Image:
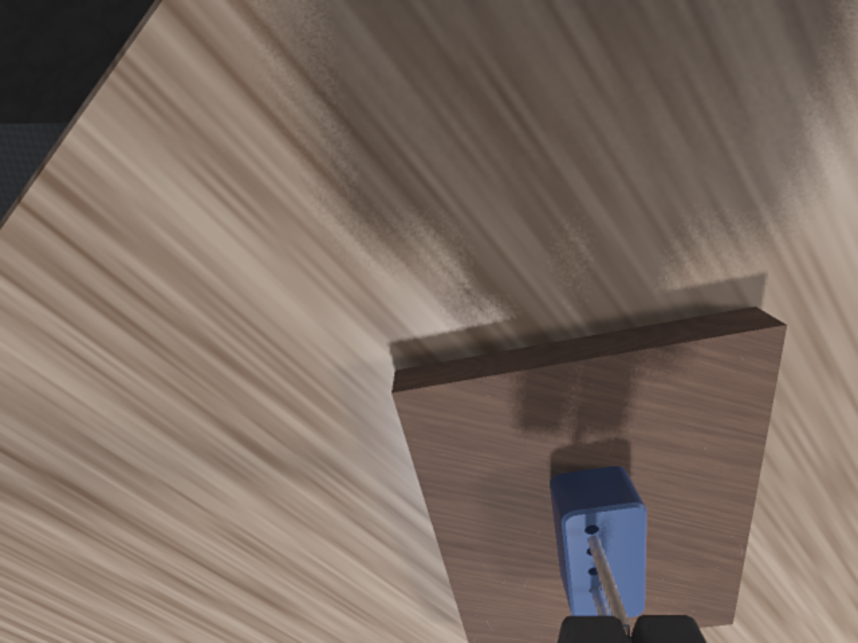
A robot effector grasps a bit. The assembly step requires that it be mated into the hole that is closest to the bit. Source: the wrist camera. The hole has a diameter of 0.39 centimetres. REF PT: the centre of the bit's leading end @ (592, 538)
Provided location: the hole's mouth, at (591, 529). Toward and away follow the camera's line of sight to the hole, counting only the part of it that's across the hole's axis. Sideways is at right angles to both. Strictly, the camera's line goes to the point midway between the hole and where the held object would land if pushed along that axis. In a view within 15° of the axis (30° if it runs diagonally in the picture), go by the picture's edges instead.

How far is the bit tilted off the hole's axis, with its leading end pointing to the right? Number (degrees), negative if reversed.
+1.7

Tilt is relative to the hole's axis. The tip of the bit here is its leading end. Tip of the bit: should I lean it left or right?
Left.

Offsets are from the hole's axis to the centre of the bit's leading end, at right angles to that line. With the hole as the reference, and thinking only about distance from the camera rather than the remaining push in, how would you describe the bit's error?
Further from the camera than the target

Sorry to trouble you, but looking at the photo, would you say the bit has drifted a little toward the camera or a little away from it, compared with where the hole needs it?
away

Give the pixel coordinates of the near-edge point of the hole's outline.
(590, 525)

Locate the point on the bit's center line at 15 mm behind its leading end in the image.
(612, 594)

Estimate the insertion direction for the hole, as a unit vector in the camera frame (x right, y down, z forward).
[0.01, -0.44, 0.90]

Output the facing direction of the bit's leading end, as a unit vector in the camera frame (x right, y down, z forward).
[0.04, -0.44, 0.90]

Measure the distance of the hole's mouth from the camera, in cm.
13.7 cm

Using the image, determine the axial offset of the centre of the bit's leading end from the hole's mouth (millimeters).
1.9

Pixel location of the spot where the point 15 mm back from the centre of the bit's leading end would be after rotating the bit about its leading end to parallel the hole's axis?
(614, 594)

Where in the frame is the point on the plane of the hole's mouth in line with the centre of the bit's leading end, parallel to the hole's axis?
(590, 532)
